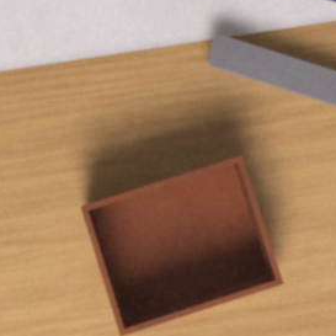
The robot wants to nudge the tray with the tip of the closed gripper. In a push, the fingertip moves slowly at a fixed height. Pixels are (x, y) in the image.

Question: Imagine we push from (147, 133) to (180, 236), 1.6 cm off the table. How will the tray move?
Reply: It slides along with almost no turn.
